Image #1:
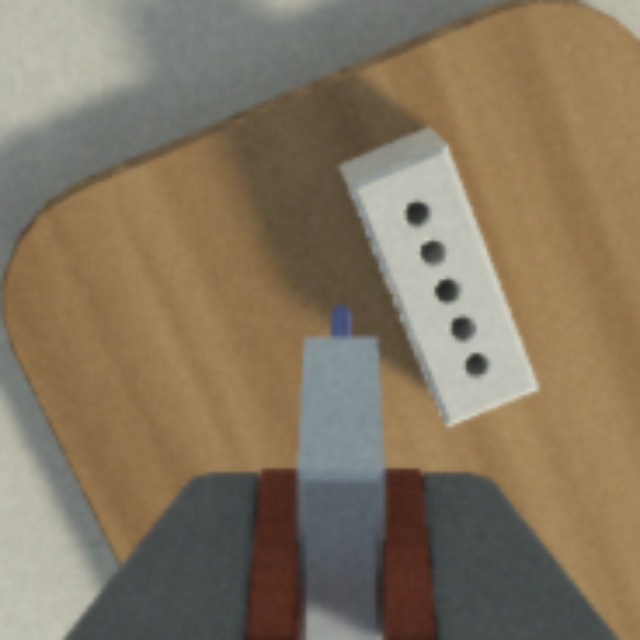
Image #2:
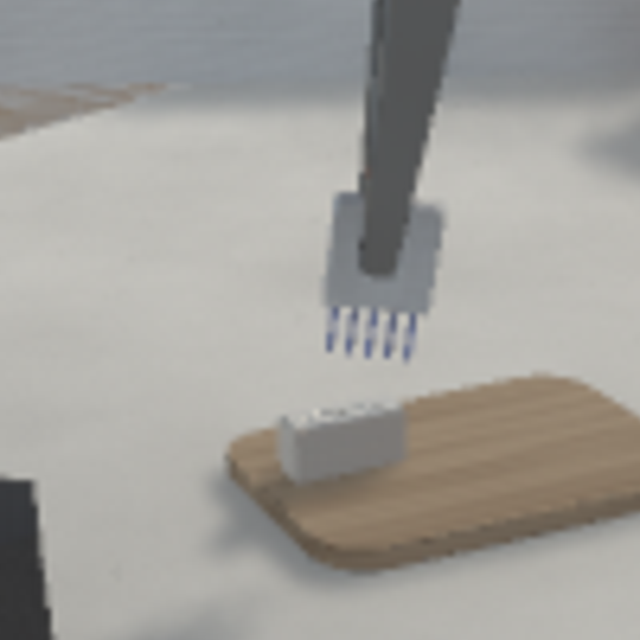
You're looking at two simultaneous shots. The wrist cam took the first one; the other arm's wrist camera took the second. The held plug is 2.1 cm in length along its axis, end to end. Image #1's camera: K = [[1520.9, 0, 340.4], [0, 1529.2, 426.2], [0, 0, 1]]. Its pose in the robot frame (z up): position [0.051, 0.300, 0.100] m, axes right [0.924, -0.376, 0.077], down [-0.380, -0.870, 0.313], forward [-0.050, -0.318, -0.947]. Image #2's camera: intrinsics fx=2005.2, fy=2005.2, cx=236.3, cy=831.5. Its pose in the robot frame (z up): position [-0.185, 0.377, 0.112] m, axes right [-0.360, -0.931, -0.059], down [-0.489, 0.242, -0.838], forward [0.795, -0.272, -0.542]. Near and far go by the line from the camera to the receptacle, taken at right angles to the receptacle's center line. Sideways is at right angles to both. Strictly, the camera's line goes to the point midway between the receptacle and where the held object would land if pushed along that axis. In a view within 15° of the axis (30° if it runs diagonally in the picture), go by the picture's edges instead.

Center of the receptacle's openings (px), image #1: x=447, y=290
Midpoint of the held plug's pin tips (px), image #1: x=340, y=400
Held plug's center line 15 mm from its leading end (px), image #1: x=340, y=546
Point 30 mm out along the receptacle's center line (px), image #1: x=550, y=456
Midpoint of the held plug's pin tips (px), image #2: x=368, y=355
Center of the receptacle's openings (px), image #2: x=341, y=411
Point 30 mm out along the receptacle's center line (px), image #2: x=334, y=188
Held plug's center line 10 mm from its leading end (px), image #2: x=378, y=282
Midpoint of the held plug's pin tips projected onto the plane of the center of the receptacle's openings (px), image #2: x=369, y=429
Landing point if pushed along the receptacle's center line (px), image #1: x=327, y=350
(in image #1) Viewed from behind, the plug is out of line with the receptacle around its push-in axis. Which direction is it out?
Clockwise
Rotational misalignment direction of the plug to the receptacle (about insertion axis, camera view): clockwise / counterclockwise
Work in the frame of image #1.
clockwise
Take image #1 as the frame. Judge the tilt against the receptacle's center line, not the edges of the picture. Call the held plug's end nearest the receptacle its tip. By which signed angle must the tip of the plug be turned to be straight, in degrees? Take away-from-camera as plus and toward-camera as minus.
+7°
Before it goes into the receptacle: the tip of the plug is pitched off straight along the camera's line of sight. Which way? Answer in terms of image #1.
Toward the lens
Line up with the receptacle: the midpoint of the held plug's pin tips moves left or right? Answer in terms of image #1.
Right
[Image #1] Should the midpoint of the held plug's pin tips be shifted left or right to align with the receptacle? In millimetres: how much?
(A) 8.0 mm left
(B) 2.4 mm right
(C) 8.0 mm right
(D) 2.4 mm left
C
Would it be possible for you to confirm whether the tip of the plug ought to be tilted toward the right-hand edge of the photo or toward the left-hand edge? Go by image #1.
It ought to be tilted toward the left-hand edge.
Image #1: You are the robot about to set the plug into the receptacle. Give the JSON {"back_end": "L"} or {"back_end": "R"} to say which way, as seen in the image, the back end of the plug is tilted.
{"back_end": "L"}
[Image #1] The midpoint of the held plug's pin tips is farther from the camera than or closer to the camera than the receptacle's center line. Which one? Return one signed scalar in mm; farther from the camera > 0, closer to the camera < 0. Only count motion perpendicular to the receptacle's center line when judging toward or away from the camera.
0.4
